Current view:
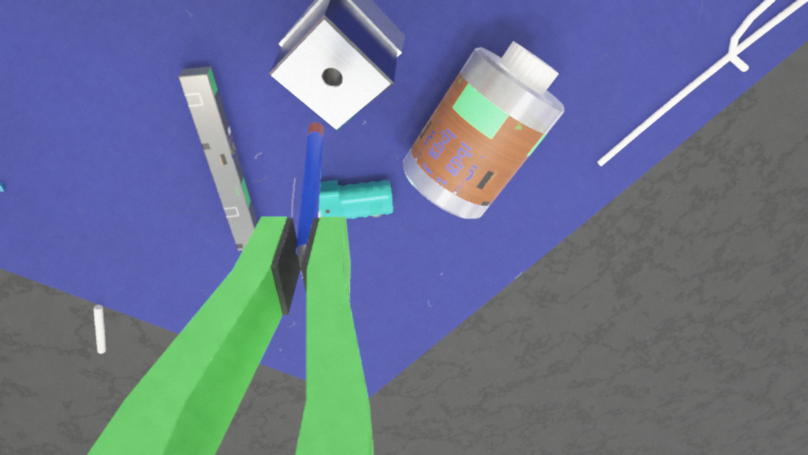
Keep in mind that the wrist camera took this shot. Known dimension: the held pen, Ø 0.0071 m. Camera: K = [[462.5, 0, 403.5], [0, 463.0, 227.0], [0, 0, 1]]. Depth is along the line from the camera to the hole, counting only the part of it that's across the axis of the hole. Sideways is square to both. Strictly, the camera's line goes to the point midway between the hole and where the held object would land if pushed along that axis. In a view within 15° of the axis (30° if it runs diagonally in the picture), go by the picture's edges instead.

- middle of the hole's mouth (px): (332, 77)
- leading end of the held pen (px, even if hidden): (316, 127)
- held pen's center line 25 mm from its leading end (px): (313, 155)
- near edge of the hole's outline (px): (334, 69)
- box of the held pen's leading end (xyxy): [310, 123, 321, 132]
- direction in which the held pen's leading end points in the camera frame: [-0.11, -0.65, 0.75]
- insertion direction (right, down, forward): [0.05, -0.74, 0.67]
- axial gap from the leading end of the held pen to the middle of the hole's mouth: 26.5 mm
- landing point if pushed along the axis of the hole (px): (325, 97)

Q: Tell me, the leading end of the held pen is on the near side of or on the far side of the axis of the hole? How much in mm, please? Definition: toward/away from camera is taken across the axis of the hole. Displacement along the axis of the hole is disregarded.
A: 12.5 mm to the far side

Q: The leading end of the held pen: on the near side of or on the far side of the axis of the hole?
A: far side

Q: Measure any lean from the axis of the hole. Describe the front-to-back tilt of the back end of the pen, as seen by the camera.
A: Leaning toward the camera

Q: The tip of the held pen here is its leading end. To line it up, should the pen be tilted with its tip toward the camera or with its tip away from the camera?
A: Tilt it 10° with its tip toward the camera.

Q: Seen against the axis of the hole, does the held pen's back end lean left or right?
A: right

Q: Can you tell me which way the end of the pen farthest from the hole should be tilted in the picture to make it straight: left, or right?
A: Left
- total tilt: 11°
